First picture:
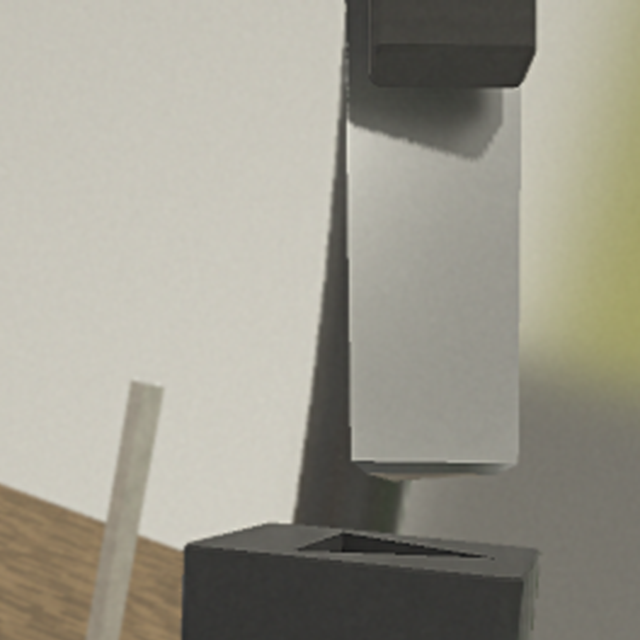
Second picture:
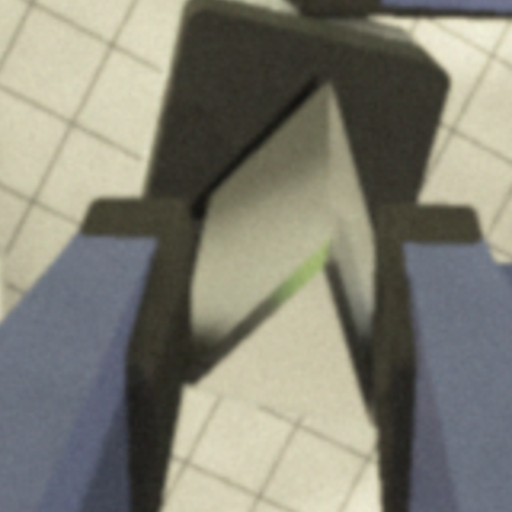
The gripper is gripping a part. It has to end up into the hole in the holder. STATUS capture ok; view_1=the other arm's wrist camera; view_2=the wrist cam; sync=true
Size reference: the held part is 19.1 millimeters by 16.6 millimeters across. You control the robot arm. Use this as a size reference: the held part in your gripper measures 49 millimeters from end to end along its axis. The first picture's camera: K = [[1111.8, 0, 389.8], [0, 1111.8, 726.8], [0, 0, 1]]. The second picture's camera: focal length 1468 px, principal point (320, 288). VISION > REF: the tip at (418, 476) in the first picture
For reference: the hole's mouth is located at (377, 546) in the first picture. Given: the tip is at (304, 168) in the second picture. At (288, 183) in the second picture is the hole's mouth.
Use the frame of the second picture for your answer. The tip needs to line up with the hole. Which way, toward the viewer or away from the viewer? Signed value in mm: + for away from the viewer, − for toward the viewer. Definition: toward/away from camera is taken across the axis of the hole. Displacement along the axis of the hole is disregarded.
3.4
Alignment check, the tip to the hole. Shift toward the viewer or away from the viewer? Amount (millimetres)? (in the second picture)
3.4 mm away
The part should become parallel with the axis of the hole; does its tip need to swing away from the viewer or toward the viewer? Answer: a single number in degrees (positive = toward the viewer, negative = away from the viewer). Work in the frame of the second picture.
-2
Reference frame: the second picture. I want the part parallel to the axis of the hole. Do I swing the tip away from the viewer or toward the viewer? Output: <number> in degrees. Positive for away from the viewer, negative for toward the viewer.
2
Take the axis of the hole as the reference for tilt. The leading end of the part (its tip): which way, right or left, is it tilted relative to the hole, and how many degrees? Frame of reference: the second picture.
Right, 8°
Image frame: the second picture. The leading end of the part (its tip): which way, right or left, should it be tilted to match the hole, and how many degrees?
Left, 8°
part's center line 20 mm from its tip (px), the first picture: (417, 288)
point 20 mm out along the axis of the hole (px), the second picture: (305, 232)
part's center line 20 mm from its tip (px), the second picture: (301, 233)
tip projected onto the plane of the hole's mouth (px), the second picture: (297, 150)
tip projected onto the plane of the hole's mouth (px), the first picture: (412, 550)
